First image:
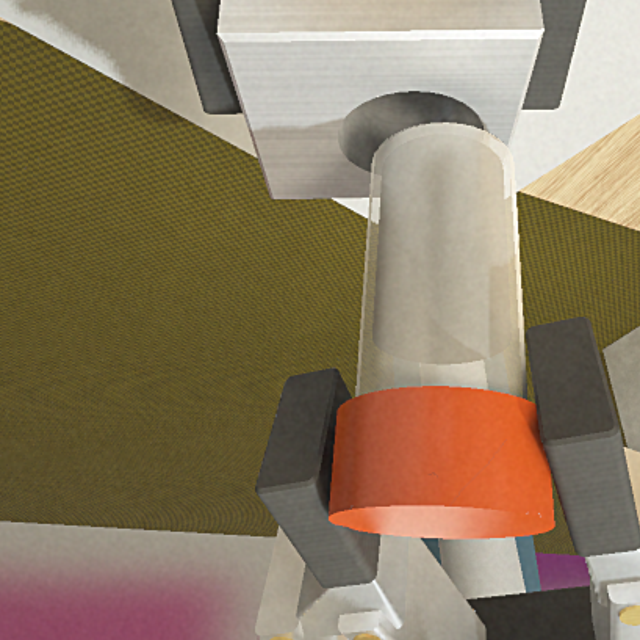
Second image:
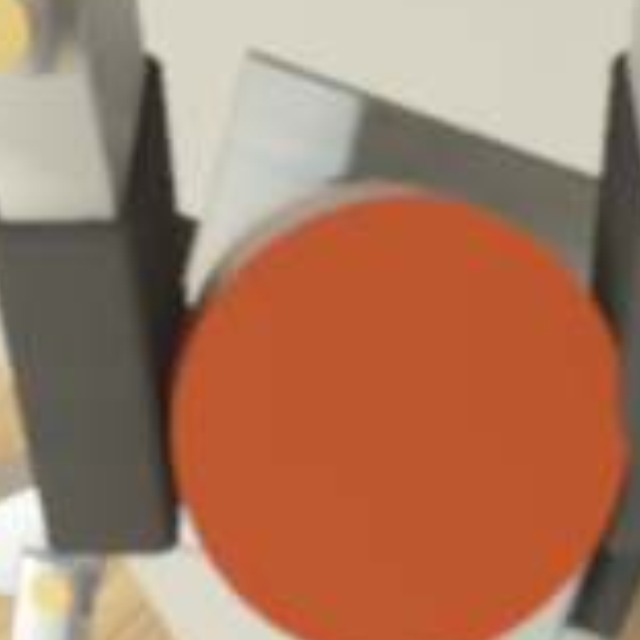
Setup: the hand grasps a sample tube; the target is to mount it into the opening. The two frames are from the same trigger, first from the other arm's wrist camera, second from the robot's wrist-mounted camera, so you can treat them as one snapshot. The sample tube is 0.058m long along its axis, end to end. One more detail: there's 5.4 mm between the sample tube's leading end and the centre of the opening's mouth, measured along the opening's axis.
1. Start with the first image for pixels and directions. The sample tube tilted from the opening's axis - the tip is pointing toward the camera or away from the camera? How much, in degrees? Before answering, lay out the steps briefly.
Tip at [442, 165]
50 mm back along its center line: [440, 461]
If it were straight, that would be at [460, 466]
The difference has a component of 4.0 px toward the camera
At about 1.01 px/mm, that's 4.0 / 1.01 = 4.0 mm
Its tail end leans asin(4.0 / 50) = 5° that way, so its tip points away from the camera
Final answer: Away, 5°
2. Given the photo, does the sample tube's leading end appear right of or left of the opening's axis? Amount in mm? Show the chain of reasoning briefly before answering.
Tip at [442, 165], opening at [410, 139]
Gap along the axis ≈ 5.4 mm
Pushed straight in, it lands at [440, 139]
Its miss has a component of 30.0 px right
Scale that way ≈ 5.71 px/mm
Offset = 30.0 / 5.71 = 5.3 mm
Final answer: Right, 5.3 mm
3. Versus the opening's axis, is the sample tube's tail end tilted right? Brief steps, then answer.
Tip at [442, 165]
50 mm back along its center line: [440, 461]
If it were straight, that would be at [460, 466]
The difference has a component of 20.1 px left
At about 7.22 px/mm, that's 20.1 / 7.22 = 2.8 mm
Its tail end leans asin(2.8 / 50) = 3° that way, so its tip points right
Final answer: No
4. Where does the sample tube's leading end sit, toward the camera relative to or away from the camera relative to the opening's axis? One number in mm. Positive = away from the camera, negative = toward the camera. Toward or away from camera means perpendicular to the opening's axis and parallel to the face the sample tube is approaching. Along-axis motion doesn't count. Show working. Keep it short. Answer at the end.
Tip at [442, 165], opening at [410, 139]
Gap along the axis ≈ 5.4 mm
Pushed straight in, it lands at [440, 139]
Its miss has a component of 2.1 px away from the camera
Scale that way ≈ 3.37 px/mm
Offset = 2.1 / 3.37 = 0.6 mm
Final answer: +0.6
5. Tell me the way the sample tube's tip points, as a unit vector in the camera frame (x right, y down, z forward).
[0.04, -0.88, 0.47]
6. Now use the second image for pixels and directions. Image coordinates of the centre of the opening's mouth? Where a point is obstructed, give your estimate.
[369, 341]
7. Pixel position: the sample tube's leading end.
[321, 323]
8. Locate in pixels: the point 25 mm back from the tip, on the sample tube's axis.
[349, 364]
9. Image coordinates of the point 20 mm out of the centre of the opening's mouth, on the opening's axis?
[388, 351]
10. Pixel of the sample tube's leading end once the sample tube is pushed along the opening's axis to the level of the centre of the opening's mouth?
[318, 321]
